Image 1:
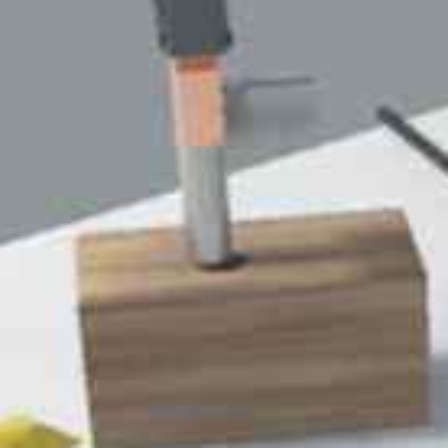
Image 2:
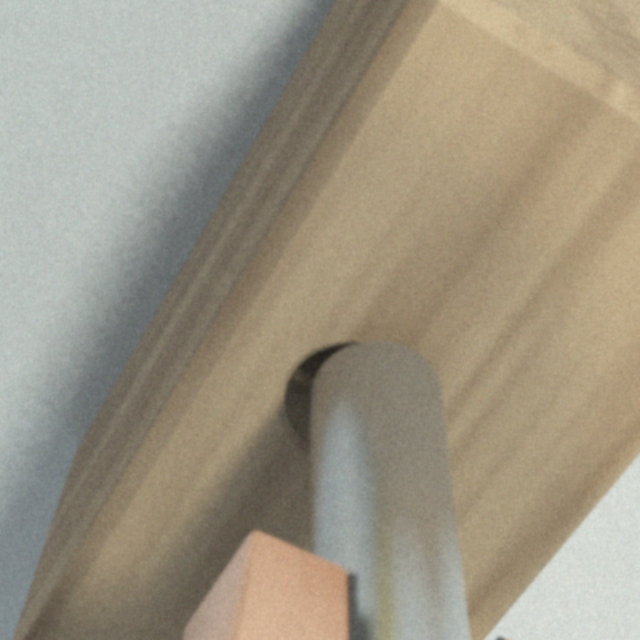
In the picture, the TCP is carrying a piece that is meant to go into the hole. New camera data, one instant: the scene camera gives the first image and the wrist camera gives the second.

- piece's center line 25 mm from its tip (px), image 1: [203, 169]
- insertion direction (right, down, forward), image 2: [0.00, -0.57, 0.82]

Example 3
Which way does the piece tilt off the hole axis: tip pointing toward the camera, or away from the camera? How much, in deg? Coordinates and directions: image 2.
toward, 1°
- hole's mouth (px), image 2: [351, 406]
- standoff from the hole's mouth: 2.2 mm

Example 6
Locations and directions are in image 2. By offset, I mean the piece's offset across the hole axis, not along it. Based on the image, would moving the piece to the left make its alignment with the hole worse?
No

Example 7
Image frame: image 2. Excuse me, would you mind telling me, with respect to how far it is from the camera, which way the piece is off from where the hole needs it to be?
Too near the camera

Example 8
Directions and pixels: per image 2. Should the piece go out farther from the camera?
Yes
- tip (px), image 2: [376, 397]
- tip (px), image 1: [209, 254]
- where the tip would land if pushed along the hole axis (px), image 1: [210, 261]
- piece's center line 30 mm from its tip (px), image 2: [386, 595]
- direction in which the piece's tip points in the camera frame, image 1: [0.03, 0.88, 0.48]
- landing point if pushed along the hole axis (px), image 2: [377, 385]

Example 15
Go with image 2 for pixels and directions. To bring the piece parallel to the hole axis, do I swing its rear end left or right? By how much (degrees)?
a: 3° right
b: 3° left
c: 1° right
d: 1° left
b

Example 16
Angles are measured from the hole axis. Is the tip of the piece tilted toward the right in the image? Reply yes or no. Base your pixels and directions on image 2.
no
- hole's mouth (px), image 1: [222, 261]
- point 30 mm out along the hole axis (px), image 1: [216, 162]
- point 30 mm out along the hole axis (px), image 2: [338, 594]
